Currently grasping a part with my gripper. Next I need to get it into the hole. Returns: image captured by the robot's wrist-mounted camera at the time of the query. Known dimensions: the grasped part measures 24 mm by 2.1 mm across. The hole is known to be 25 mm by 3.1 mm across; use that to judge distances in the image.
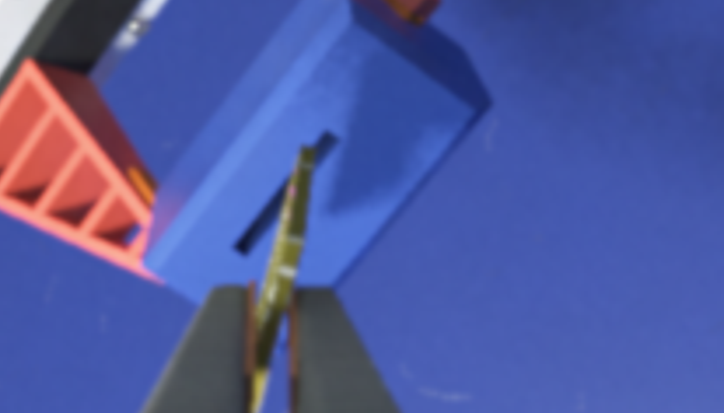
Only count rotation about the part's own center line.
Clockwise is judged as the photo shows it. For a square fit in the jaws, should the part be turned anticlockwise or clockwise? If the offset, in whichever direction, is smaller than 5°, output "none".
Anticlockwise
